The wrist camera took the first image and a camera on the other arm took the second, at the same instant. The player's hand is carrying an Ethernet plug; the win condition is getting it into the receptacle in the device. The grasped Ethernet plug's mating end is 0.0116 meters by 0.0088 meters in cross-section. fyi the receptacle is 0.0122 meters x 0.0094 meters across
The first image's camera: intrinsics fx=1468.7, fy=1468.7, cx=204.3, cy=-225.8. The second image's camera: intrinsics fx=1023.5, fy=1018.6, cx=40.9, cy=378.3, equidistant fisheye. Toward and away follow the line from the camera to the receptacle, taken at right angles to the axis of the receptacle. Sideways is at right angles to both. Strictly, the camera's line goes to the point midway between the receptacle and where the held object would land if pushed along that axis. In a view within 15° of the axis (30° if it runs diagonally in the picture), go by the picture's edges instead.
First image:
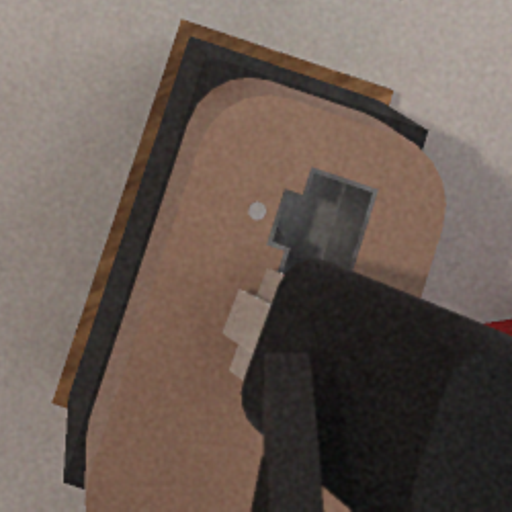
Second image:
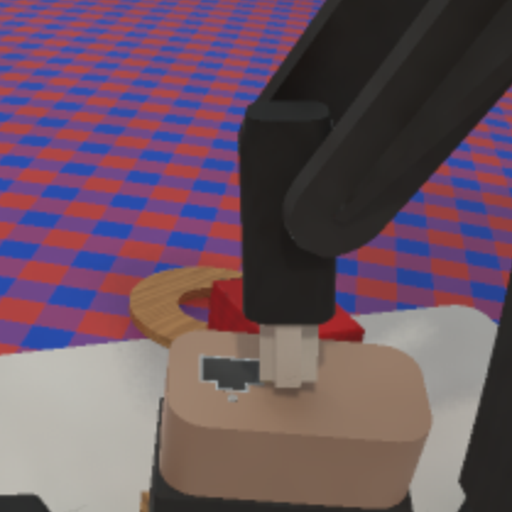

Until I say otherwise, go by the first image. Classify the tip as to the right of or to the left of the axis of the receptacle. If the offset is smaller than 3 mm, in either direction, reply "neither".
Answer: Left

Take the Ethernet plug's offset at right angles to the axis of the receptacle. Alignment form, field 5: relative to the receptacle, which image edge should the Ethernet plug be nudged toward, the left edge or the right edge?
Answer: Right edge

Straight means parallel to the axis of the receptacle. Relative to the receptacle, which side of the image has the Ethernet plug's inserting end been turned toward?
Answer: Left

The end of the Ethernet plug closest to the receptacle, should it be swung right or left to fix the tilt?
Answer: It should be swung right.
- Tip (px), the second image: (288, 373)
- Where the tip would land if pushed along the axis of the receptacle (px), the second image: (285, 385)
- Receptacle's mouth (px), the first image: (327, 234)
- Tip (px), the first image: (273, 328)
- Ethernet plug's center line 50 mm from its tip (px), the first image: (460, 440)
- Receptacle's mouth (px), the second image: (231, 370)
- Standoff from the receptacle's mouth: 0.33 cm
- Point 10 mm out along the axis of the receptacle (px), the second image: (237, 333)

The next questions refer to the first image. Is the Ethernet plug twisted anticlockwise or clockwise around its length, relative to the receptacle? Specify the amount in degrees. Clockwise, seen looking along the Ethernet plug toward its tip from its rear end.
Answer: Clockwise, 5°

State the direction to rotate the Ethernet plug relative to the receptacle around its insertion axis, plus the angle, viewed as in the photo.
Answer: counterclockwise, 5°
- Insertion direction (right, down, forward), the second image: [0.00, 0.74, 0.67]

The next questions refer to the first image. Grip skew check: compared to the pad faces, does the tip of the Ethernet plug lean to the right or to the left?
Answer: Left

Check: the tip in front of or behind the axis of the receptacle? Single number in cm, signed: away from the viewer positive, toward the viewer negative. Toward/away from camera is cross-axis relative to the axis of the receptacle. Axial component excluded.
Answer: 0.49
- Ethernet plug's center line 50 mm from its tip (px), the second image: (287, 140)
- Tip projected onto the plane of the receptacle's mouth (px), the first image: (270, 320)
